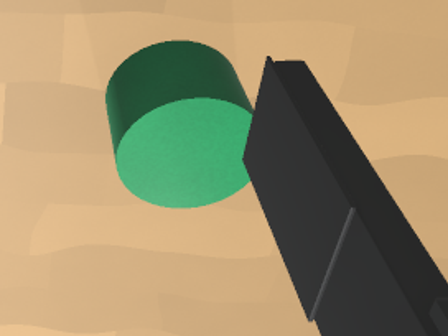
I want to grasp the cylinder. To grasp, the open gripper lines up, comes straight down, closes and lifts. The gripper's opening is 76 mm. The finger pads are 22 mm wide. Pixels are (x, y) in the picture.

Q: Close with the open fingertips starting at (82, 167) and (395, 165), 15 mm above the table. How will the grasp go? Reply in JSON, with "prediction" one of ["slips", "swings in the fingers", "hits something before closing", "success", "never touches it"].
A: {"prediction": "success"}
